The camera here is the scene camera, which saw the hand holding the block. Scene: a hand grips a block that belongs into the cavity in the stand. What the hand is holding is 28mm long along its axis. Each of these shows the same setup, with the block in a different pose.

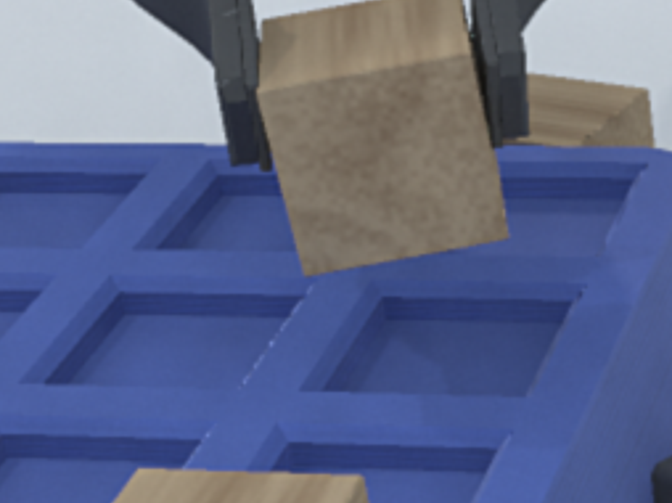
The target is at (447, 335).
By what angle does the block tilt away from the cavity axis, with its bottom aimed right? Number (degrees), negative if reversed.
+3
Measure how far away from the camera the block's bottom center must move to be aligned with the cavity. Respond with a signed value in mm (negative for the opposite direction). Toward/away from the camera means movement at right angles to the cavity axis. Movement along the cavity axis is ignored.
+2.9
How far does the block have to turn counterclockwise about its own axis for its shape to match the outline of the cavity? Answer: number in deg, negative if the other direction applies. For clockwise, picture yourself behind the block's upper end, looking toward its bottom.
-19

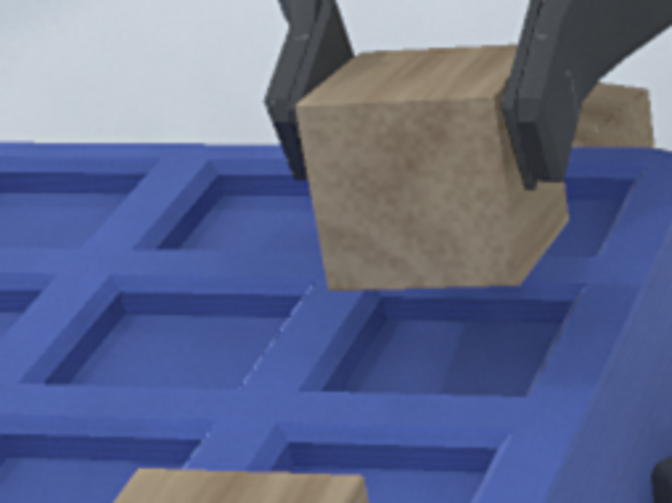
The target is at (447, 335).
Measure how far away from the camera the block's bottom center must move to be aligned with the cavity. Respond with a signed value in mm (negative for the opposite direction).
-2.8
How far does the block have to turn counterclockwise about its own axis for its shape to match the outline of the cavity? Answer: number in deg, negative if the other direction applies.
-1

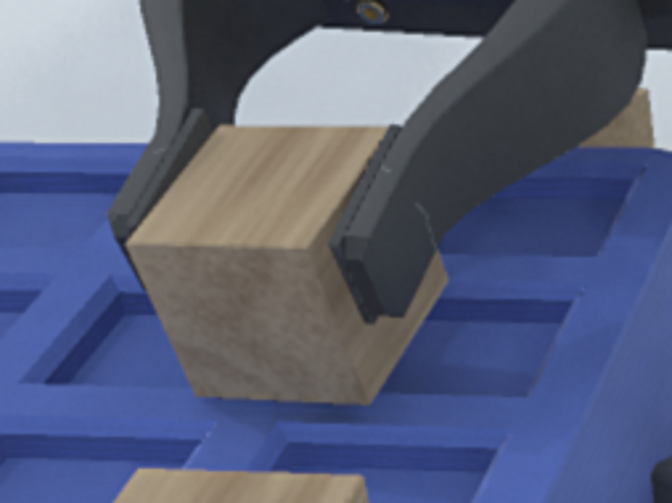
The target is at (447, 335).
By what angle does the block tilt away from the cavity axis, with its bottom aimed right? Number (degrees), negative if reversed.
+9
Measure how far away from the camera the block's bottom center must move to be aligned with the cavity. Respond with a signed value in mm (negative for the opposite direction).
+3.0
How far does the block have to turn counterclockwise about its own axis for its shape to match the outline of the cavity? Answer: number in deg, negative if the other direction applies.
+9

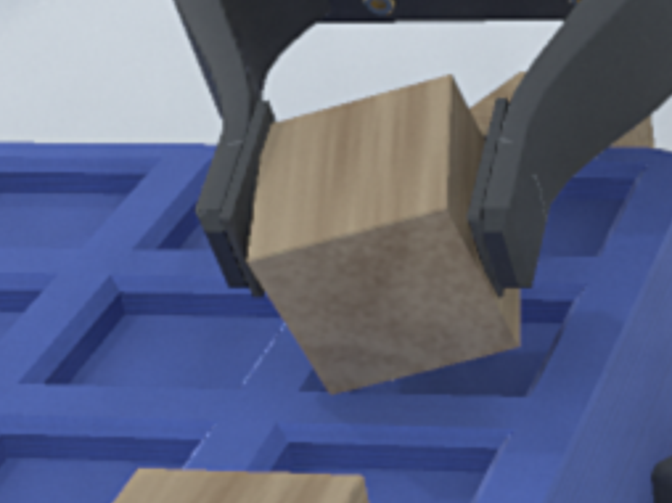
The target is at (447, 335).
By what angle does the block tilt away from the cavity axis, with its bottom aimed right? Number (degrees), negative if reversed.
+15
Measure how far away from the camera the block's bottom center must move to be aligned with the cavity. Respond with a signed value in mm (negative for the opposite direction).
+4.4
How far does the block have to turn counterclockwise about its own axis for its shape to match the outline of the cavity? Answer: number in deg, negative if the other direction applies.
-11

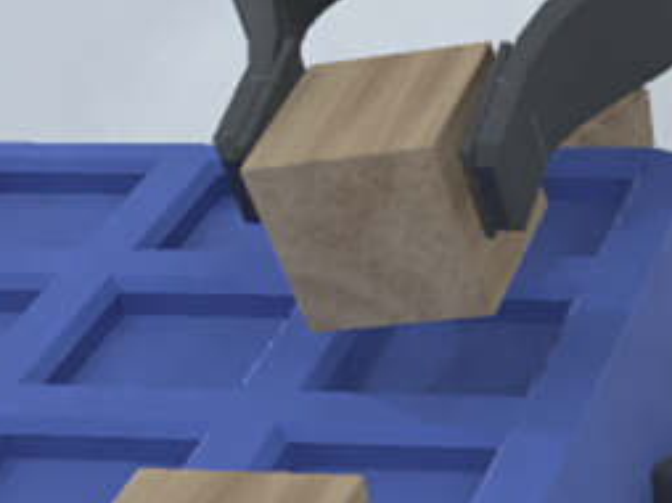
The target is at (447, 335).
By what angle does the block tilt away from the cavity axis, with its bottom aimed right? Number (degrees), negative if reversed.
+10
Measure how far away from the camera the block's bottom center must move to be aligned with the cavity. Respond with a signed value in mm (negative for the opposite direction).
+2.7
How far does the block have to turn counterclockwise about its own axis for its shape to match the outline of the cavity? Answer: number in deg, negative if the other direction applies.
+2

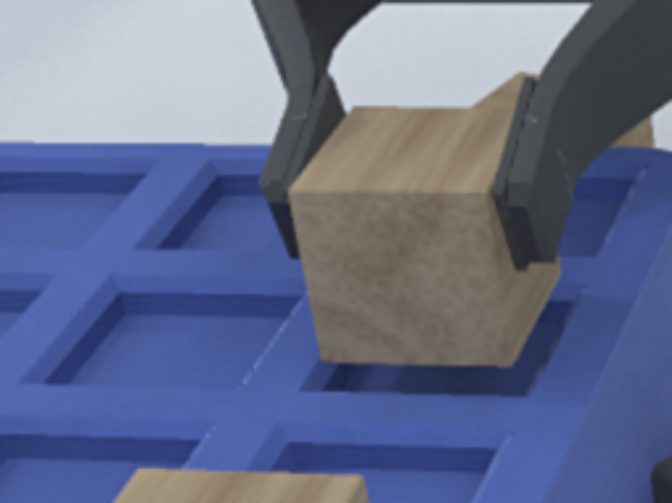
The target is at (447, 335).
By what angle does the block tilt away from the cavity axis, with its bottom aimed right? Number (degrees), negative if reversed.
0
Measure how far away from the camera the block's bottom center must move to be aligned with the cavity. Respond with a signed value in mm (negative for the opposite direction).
0.0
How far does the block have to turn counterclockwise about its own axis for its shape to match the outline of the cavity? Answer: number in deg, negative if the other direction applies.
0

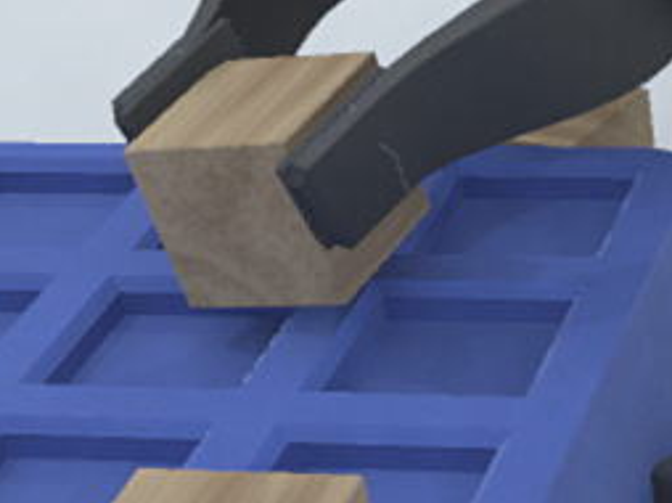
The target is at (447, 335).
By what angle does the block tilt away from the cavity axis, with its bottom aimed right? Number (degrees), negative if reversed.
+10
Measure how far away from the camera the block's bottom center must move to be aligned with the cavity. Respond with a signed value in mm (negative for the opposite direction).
-26.3
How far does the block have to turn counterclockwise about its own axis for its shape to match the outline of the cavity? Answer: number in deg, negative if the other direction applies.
+11

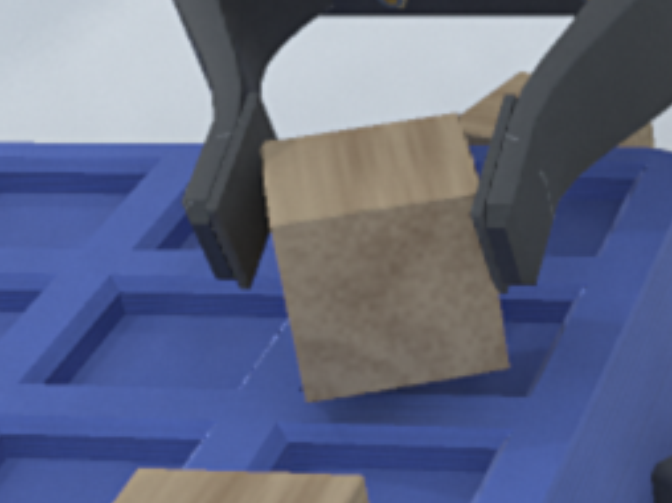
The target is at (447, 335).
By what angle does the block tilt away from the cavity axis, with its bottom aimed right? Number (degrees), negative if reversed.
0
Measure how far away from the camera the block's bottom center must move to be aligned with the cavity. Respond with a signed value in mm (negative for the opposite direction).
+7.8
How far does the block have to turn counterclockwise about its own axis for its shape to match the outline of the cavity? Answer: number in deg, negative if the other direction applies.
-23
